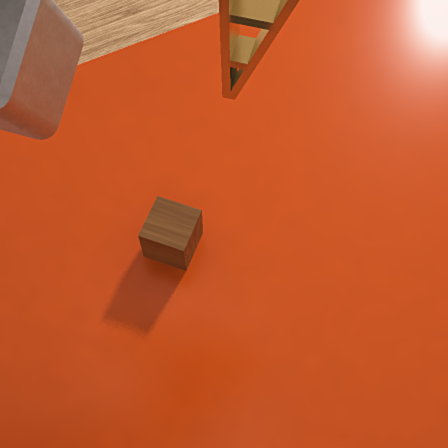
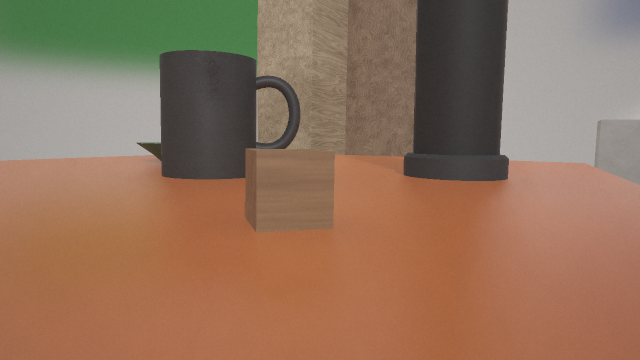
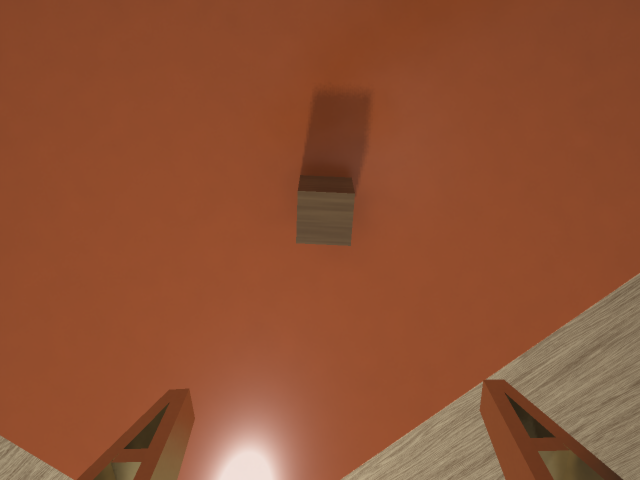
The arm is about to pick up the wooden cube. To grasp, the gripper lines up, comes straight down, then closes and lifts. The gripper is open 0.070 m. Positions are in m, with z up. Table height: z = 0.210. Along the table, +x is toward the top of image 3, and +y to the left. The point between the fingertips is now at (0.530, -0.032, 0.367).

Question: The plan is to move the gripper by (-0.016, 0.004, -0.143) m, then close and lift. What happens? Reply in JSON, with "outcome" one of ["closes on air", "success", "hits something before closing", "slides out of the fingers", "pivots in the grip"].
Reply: {"outcome": "success"}

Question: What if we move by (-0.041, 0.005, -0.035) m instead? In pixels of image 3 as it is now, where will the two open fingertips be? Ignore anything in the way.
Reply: (214, 423) and (418, 417)

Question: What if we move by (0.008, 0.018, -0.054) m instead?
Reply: (177, 273) and (383, 266)

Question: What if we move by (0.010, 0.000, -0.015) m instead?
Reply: (202, 332) and (468, 324)
